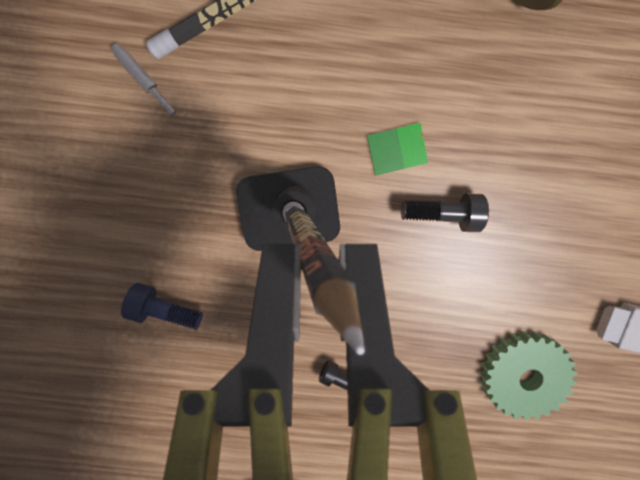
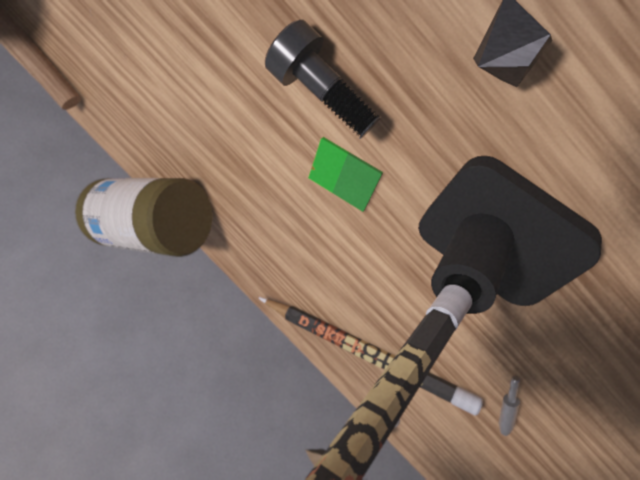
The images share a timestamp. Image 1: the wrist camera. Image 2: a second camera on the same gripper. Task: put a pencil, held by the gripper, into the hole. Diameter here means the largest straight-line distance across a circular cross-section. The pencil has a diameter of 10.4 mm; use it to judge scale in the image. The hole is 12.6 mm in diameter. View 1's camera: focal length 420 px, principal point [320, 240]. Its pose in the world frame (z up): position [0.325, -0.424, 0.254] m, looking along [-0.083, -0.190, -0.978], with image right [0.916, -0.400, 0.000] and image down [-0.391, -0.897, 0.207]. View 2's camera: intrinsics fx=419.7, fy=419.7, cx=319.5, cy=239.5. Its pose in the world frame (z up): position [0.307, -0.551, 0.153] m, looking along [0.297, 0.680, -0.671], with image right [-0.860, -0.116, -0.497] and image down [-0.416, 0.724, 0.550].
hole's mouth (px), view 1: [293, 212]
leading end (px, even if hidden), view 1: [293, 212]
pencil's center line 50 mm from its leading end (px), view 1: [302, 231]
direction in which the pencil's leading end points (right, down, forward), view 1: [-0.13, -0.21, 0.97]
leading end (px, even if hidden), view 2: [457, 296]
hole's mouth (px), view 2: [461, 289]
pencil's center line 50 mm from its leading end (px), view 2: [385, 402]
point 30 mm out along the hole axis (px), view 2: [434, 354]
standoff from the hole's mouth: 3.1 mm
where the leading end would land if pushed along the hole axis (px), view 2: [460, 290]
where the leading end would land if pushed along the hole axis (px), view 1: [293, 211]
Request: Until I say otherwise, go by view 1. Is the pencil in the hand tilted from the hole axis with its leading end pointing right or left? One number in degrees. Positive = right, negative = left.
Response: -8
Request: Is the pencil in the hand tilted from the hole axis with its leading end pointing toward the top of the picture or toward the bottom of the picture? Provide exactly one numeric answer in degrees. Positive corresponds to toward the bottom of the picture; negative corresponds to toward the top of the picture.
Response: 0
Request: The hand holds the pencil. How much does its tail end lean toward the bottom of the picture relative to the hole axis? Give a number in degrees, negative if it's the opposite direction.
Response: 0
